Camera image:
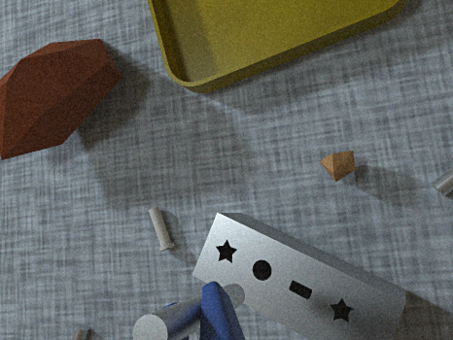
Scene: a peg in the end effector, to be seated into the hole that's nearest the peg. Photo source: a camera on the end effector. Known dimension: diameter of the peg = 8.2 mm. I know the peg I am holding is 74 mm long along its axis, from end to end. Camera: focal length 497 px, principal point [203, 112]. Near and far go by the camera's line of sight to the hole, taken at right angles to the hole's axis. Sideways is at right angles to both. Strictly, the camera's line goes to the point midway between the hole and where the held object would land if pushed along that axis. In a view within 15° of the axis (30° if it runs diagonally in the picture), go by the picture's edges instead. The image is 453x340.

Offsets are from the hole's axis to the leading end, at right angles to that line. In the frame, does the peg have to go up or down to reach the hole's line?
It has to go up in the frame.

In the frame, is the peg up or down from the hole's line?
It's down from the line in the frame.

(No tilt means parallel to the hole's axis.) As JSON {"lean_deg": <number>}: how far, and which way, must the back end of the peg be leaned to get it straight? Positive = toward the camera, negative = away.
{"lean_deg": -4}

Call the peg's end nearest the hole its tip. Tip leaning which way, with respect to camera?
Away from the camera.

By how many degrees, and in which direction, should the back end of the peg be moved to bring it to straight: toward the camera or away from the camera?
4°, away from the camera
